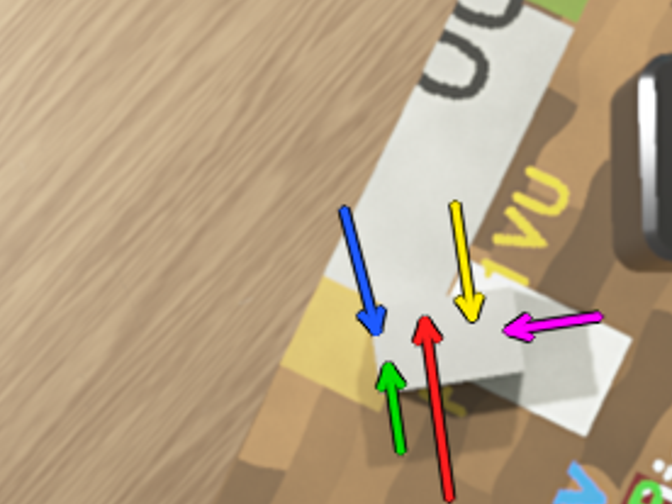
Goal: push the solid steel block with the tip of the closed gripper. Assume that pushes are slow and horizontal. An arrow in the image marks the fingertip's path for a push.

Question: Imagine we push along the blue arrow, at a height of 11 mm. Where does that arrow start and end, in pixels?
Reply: From (344, 210) to (376, 331)

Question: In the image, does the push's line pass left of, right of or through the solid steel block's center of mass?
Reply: Left of it

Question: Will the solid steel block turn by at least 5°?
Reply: Yes
